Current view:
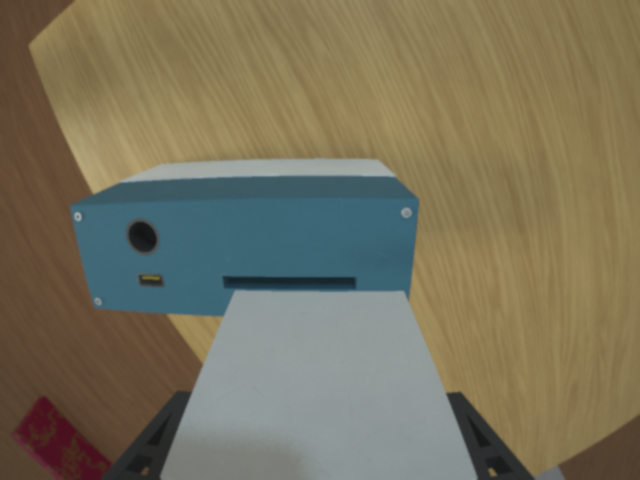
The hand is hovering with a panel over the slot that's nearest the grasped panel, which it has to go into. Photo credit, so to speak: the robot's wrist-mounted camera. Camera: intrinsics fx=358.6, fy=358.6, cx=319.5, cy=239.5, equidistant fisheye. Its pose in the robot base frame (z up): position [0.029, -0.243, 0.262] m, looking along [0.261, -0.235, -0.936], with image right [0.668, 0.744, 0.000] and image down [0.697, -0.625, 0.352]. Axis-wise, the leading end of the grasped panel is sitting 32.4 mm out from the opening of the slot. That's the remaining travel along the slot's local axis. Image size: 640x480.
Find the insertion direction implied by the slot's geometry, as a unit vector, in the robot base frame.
[0.00, 0.00, -1.00]

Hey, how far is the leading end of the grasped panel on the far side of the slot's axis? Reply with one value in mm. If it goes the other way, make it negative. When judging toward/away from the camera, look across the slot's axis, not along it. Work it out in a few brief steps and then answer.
Leading end at (319, 298), slot at (289, 283)
Gap along the axis ≈ 32.4 mm
Pushed straight in, it lands at (319, 260)
Its miss has a component of 25.6 px to the near side
Scale that way ≈ 2.05 px/mm
Offset = 25.6 / 2.05 = 12.5 mm
Answer: -12.5

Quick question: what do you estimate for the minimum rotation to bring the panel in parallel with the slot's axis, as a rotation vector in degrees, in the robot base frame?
[0, 0, 0]

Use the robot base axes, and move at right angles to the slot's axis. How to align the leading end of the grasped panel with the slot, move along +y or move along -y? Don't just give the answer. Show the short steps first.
Move right ≈ -12.4 mm, along [0.74, 0.67, 0.00]
Move to the far side ≈ 12.5 mm, along [0.67, -0.74, 0.00]
y: -12.4 × 0.67 + 12.5 × -0.74 = -17.6 mm
Answer: -y

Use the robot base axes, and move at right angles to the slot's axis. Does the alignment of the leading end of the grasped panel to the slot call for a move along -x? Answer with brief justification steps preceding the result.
Move right ≈ -12.4 mm, along [0.74, 0.67, 0.00]
Move to the far side ≈ 12.5 mm, along [0.67, -0.74, 0.00]
x: -12.4 × 0.74 + 12.5 × 0.67 = -0.8 mm
Answer: Yes

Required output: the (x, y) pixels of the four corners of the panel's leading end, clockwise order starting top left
(235, 290), (403, 290), (402, 303), (236, 303)

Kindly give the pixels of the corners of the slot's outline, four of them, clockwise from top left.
(222, 276), (357, 277), (356, 289), (224, 288)

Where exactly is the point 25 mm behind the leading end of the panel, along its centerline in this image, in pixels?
(319, 340)

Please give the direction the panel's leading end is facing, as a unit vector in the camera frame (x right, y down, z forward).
[0.00, -0.35, 0.94]

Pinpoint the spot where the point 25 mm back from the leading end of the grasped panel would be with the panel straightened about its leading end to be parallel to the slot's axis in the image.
(319, 340)

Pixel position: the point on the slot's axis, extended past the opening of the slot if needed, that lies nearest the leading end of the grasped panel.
(282, 324)

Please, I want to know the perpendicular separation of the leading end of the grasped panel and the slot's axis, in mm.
17.6
